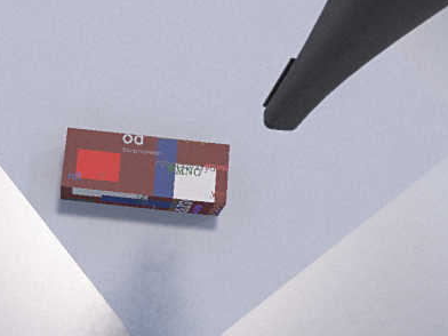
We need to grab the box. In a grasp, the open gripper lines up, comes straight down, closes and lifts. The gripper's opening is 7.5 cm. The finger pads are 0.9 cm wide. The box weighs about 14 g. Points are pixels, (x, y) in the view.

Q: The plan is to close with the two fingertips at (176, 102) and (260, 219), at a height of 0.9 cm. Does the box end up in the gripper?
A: No
